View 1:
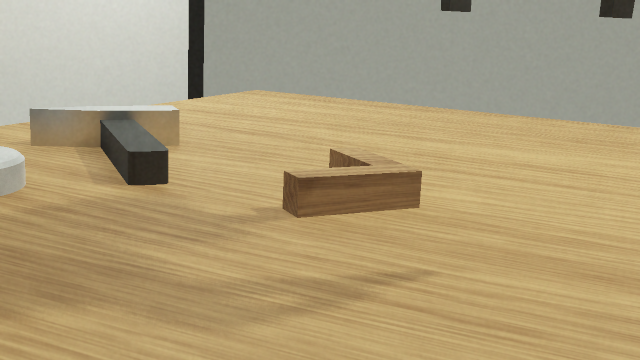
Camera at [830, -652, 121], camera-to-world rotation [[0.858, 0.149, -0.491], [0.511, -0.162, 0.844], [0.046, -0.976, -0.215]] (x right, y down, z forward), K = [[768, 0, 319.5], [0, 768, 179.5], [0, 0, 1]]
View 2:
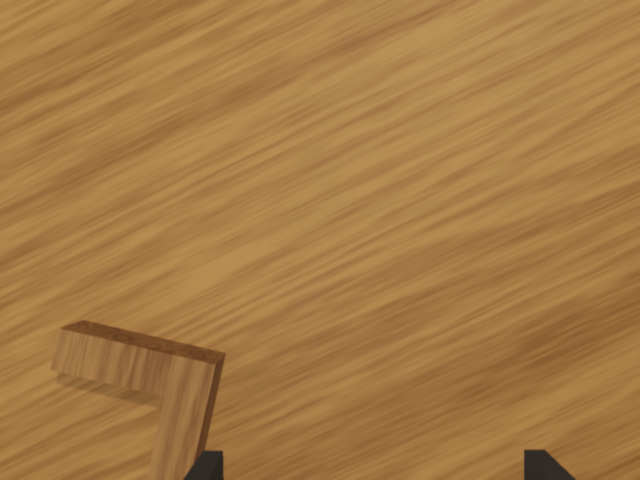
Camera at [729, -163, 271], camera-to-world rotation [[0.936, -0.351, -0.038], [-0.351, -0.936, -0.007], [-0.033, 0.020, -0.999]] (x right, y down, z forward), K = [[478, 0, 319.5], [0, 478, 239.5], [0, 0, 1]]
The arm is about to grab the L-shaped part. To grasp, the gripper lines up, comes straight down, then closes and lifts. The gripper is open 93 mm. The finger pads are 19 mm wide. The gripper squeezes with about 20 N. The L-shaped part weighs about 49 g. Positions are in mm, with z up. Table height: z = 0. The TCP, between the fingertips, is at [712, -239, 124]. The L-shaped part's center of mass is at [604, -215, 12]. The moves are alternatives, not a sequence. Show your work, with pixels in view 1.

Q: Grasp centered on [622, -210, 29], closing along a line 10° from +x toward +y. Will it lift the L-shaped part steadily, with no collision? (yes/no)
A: Open fingertips: [320, 151] and [459, 167]
Their height above the table: 29 mm
Way in: clear.
Between the pads: nothing. They close 5 mm short of it.
Answer: no

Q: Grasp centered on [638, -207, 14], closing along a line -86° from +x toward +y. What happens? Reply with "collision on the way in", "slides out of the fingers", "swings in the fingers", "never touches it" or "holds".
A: Open fingertips: [383, 198] and [434, 172]
Their height above the table: 14 mm
Way in: clear.
The fingers overlap it by 10 mm from their tips.
They meet a corner or a slope.
That's too steep for friction to hold.
Answer: slides out of the fingers
